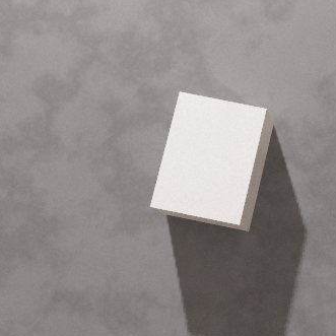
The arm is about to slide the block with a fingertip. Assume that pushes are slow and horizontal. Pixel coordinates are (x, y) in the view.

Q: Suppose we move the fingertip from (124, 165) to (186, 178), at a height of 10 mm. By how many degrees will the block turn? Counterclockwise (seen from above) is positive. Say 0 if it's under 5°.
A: 22

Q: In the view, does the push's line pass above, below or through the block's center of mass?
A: Below it

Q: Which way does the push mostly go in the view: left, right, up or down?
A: right
